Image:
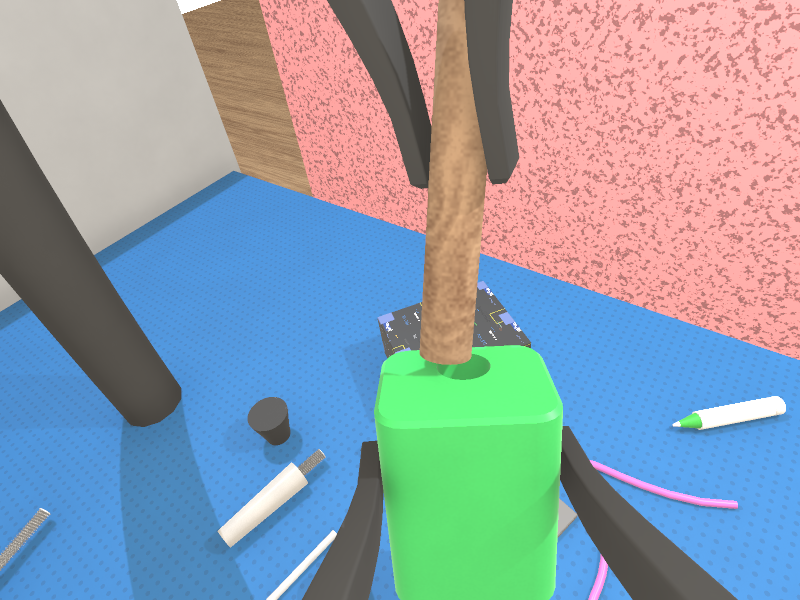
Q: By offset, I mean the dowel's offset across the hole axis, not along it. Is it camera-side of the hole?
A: No.
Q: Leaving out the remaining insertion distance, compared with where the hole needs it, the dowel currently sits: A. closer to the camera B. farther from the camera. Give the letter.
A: B
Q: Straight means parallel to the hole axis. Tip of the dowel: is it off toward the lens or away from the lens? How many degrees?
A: Toward the lens, 6°
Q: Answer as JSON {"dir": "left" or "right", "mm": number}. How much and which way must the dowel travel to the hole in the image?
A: {"dir": "right", "mm": 4.4}
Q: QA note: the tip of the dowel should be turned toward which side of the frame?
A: Right
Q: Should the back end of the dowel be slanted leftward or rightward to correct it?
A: It should be slanted leftward.
